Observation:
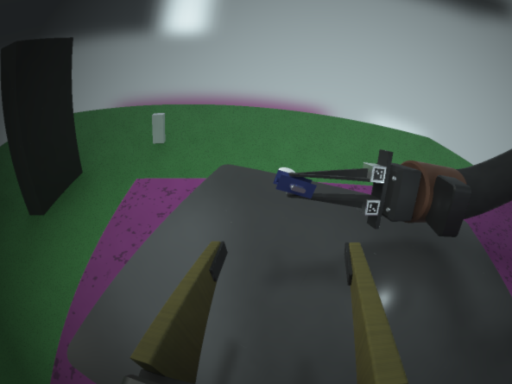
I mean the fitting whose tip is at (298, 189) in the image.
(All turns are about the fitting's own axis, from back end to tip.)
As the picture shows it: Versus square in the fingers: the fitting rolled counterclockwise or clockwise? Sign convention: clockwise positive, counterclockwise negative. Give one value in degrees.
15

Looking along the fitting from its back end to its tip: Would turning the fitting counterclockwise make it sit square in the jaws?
no
